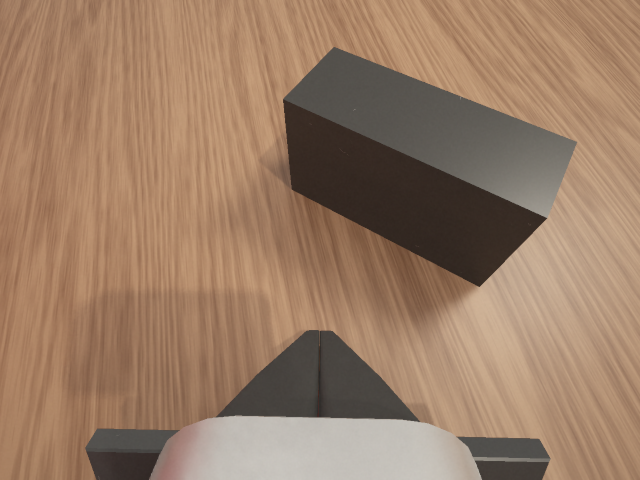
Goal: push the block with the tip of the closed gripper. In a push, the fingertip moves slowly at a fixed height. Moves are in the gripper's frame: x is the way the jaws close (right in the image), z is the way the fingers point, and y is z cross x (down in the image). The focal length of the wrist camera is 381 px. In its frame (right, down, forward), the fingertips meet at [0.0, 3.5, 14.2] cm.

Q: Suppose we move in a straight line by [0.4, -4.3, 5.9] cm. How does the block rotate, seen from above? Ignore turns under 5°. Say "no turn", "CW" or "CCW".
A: CW

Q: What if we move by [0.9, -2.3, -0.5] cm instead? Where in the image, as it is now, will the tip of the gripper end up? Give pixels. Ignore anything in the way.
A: [347, 288]
